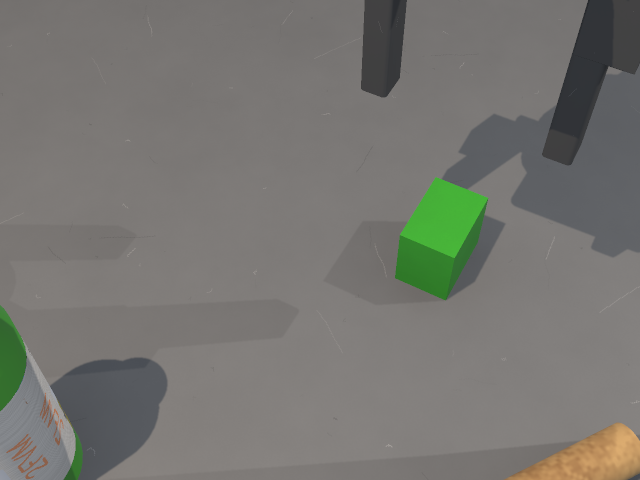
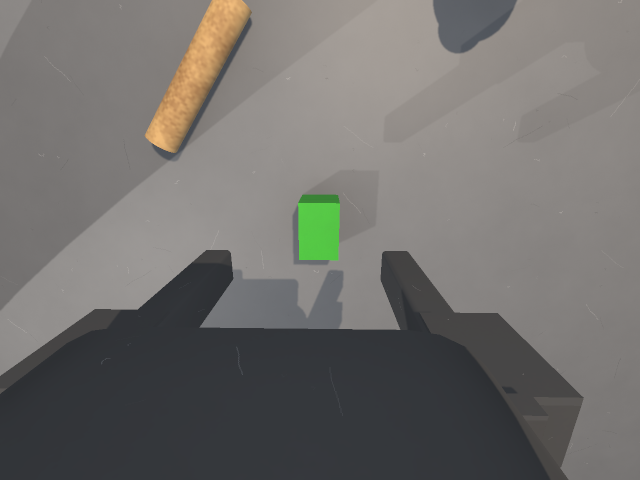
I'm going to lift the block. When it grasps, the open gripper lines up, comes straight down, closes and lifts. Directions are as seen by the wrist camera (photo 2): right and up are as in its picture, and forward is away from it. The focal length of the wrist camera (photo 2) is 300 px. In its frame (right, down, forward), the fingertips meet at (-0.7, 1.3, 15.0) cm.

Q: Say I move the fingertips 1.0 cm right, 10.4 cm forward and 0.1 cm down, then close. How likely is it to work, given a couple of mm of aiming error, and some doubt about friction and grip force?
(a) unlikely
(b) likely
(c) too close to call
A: c
